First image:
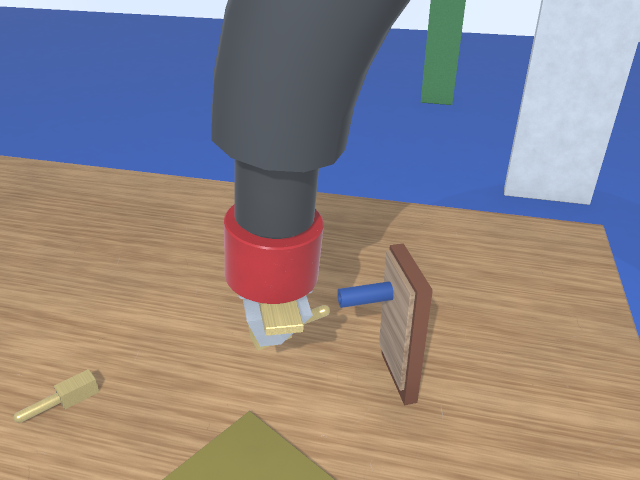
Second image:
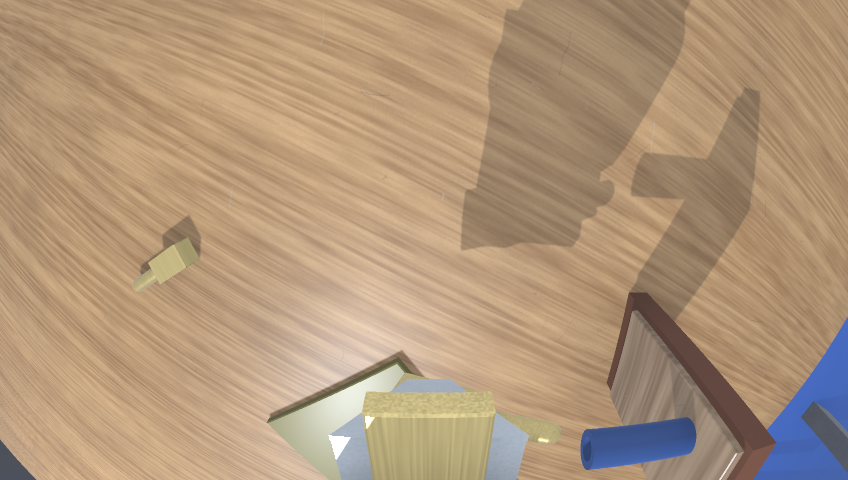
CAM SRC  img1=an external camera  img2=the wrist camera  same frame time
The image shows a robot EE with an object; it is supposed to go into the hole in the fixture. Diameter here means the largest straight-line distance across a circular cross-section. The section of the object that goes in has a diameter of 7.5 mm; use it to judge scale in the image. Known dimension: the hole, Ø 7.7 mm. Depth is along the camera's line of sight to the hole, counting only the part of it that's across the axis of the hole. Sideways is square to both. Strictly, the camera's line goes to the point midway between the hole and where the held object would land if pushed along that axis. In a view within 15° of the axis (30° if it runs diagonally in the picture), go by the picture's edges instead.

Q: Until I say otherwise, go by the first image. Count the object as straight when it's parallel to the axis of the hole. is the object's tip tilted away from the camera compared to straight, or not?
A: no

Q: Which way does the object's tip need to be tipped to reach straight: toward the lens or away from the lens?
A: Away from the lens, by 11.8°.

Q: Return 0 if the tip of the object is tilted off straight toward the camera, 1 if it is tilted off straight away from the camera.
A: 0

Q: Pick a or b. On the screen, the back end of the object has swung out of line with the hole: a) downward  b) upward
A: a

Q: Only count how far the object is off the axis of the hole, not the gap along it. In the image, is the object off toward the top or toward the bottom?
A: Bottom

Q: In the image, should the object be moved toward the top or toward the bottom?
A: Top

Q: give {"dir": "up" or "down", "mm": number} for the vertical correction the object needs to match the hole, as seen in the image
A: {"dir": "up", "mm": 6}

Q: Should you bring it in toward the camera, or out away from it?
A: In toward the camera

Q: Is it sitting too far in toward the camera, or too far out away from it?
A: Too far out away from it

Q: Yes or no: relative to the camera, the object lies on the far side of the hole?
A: Yes
